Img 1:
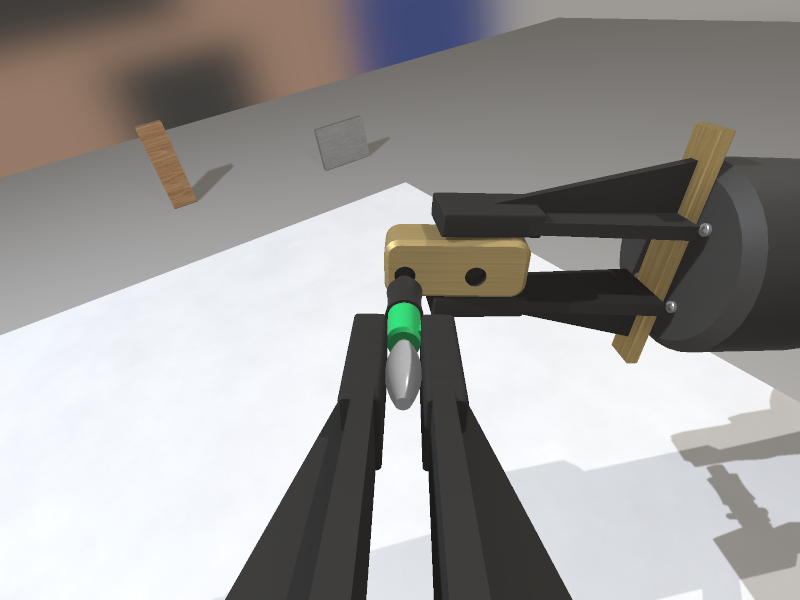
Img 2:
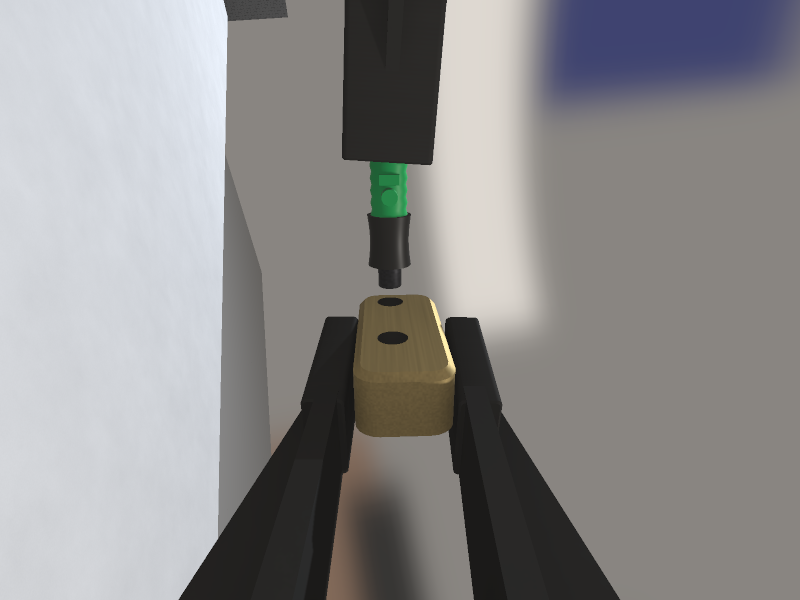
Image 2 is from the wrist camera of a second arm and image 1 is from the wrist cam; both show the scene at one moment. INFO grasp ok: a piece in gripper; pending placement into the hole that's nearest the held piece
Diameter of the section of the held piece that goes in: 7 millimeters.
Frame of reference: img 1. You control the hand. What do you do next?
It's lined up and straight, so slide it straight in.
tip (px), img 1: [404, 283]
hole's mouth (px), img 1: [404, 276]
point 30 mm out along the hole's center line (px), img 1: [404, 321]
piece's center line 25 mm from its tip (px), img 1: [404, 322]
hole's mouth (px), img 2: [390, 301]
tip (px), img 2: [389, 285]
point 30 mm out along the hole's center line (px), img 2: [389, 203]
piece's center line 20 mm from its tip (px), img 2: [389, 219]
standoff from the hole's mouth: 5.3 mm
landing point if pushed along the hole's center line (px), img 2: [390, 301]
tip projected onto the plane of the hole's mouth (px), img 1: [404, 276]
